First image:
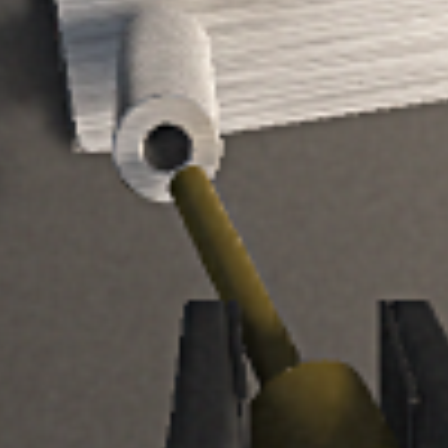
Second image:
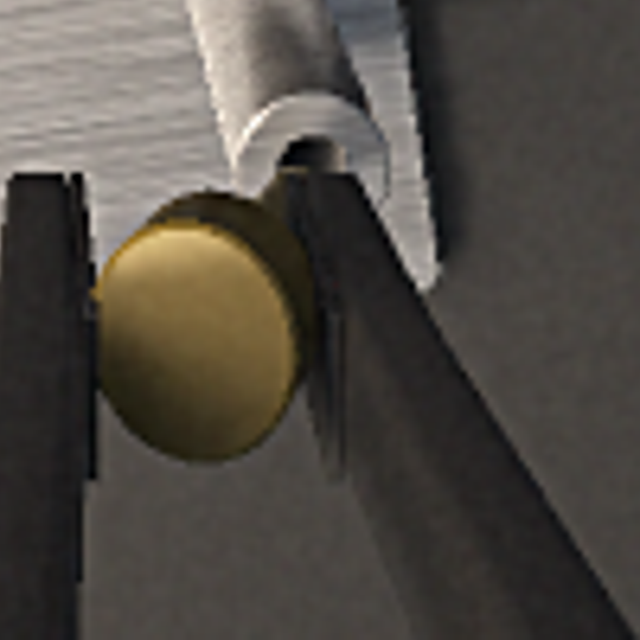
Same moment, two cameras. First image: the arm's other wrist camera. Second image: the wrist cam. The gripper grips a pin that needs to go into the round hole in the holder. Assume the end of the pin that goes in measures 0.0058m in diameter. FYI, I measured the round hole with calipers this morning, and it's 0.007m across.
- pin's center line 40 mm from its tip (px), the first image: (302, 417)
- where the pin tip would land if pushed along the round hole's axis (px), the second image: (285, 157)
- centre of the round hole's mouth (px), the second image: (313, 172)
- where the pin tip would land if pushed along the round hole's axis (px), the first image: (186, 159)
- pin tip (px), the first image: (188, 183)

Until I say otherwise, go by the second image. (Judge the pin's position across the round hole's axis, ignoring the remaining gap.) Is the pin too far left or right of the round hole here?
left

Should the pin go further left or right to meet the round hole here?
right
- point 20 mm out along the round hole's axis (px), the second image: (350, 285)

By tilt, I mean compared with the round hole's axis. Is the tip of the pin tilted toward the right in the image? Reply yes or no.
yes

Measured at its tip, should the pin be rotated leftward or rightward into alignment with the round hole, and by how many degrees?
Leftward, 11.9°

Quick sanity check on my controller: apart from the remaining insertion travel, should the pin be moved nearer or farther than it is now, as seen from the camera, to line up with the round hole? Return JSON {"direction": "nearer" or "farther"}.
{"direction": "farther"}

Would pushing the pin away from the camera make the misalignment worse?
No
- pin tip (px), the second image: (297, 198)
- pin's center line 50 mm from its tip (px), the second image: (196, 334)
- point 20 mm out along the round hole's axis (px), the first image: (168, 211)
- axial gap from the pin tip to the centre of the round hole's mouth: 8 mm
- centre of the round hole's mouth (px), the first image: (166, 149)

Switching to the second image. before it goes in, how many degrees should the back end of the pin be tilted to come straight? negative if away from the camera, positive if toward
-21.4°

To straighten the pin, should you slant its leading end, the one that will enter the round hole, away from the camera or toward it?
toward
